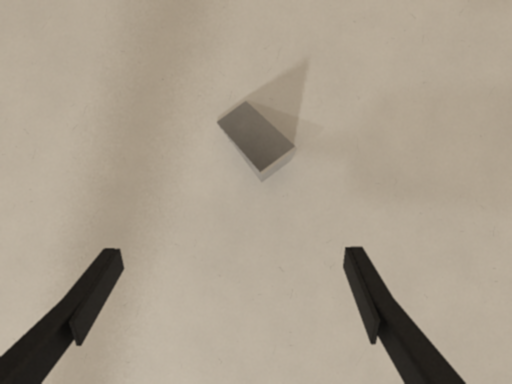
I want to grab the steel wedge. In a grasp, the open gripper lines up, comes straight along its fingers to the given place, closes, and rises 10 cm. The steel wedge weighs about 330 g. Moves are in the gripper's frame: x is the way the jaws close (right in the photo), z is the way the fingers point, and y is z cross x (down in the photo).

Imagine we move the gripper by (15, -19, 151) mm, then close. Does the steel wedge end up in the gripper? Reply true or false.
false

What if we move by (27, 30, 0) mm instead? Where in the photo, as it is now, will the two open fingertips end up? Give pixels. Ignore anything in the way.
(201, 318) and (403, 317)

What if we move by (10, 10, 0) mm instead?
(152, 278) and (366, 277)
